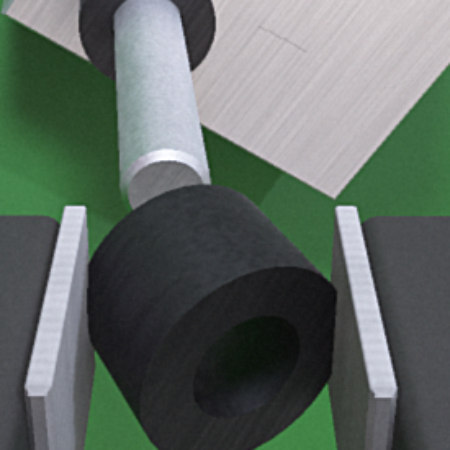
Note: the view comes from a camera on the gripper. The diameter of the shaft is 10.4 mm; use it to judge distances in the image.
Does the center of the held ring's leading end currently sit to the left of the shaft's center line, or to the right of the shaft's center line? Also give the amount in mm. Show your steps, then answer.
Leading end at x=175, y=274, shaft at x=166, y=192
Gap along the axis ≈ 15.2 mm
Pushed straight on, it lands at x=166, y=190
Its miss has a component of 0.3 px right
Scale that way ≈ 8.77 px/mm
Offset = 0.3 / 8.77 = 0.0 mm
So: 0.0 mm
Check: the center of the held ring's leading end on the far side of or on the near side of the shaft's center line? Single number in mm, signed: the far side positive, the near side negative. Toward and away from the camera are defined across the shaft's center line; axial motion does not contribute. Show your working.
Leading end at x=175, y=274, shaft at x=166, y=192
Gap along the axis ≈ 15.2 mm
Pushed straight on, it lands at x=166, y=190
Its miss has a component of 1.9 px to the near side
Scale that way ≈ 7.36 px/mm
Offset = 1.9 / 7.36 = 0.3 mm
So: -0.3
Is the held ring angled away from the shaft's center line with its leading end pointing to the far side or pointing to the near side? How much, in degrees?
near side, 2 degrees
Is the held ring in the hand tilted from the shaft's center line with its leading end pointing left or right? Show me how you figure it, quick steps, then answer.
Leading end at x=175, y=274
10 mm back along its center line: x=223, y=336
If it were straight, that would be at x=183, y=343
The difference has a component of 40.5 px right
At about 10.81 px/mm, that's 40.5 / 10.81 = 3.7 mm
Its tail end leans asin(3.7 / 10) = 22° that way, so its leading end points left
So: left
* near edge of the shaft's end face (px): x=162, y=160
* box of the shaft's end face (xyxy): [128, 160, 204, 224]
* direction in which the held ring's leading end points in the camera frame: [-0.46, -0.39, 0.80]
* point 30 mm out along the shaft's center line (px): x=187, y=383
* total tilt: 22 degrees
